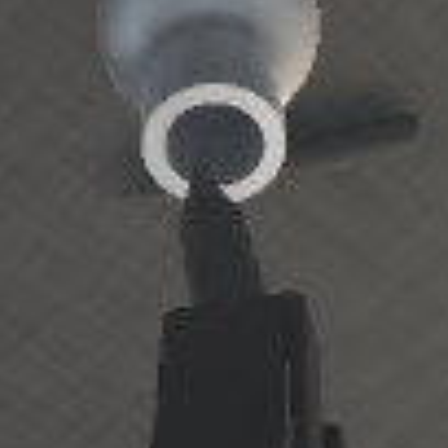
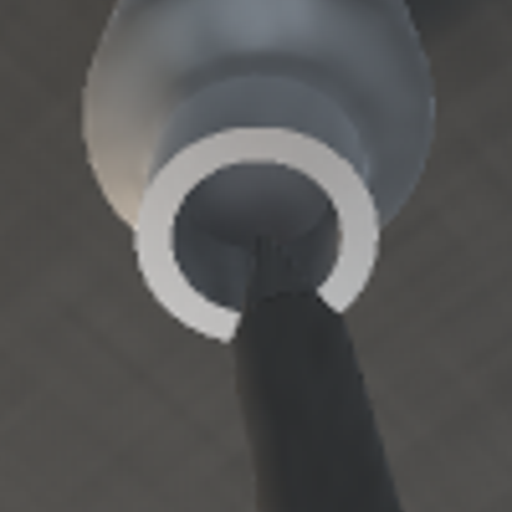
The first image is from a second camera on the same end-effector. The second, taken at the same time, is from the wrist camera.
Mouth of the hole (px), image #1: (214, 146)
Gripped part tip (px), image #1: (198, 170)
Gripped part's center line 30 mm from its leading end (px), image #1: (225, 284)
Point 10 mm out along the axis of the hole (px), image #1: (216, 185)
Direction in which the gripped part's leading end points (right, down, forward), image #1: [-0.15, -0.30, 0.94]
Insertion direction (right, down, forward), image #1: [-0.06, -0.42, 0.91]
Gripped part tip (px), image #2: (265, 243)
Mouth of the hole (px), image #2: (256, 238)
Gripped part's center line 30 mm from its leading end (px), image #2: (317, 461)
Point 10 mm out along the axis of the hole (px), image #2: (256, 285)
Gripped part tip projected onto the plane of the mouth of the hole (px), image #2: (265, 213)
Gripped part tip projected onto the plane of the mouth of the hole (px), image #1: (197, 143)
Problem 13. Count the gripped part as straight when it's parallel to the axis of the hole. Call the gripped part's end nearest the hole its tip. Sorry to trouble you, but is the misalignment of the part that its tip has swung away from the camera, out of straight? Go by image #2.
No
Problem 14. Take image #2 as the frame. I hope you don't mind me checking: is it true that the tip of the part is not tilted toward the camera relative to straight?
No
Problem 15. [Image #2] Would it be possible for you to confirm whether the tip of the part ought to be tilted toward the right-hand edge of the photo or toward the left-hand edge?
It ought to be tilted toward the right-hand edge.
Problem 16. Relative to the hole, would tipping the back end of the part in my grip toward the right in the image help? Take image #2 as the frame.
No
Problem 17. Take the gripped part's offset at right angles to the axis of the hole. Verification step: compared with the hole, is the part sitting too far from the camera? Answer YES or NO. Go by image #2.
NO
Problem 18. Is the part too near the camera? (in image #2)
Yes
